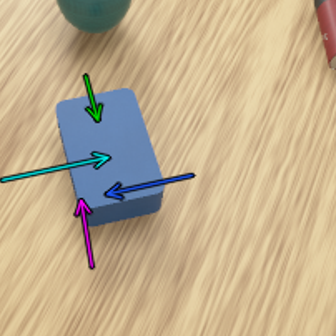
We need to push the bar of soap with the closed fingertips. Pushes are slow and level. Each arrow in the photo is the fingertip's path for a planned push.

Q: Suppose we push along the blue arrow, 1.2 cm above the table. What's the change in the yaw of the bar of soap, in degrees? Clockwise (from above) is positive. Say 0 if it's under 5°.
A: 44
